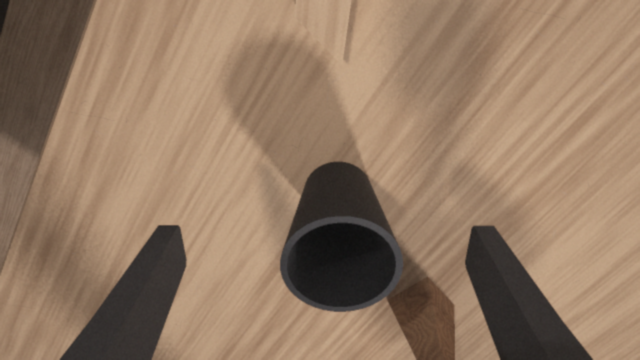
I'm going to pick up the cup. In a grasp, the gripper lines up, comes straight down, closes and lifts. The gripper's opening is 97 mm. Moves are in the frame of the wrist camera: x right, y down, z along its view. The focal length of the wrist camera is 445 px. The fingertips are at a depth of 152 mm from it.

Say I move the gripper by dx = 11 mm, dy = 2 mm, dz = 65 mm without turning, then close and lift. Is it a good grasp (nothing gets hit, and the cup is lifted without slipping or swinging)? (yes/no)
yes
